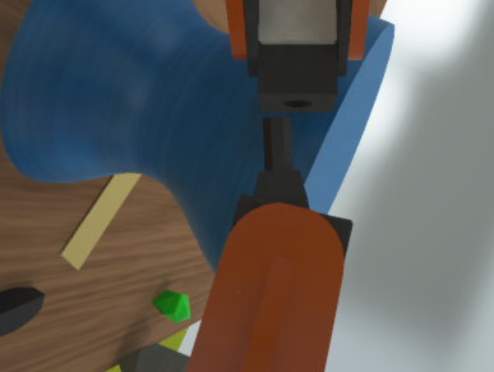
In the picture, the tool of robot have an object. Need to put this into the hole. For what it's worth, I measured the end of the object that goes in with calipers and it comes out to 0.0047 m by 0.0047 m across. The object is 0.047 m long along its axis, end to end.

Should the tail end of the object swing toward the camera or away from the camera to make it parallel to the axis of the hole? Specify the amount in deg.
6° toward
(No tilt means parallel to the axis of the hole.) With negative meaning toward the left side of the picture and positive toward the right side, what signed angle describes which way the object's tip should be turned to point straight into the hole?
+3°
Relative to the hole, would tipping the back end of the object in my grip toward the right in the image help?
No
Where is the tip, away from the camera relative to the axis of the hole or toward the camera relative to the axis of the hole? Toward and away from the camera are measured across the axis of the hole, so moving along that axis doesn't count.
toward
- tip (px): [277, 118]
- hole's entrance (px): [297, 103]
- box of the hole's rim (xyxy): [283, 100, 311, 107]
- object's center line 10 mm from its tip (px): [279, 178]
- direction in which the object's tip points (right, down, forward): [-0.05, -0.98, 0.18]
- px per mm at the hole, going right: 5.1
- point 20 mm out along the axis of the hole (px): [297, 205]
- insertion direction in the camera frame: [0.00, -0.96, 0.29]
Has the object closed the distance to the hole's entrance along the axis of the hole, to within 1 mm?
no
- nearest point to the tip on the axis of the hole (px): [297, 136]
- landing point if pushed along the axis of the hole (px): [277, 81]
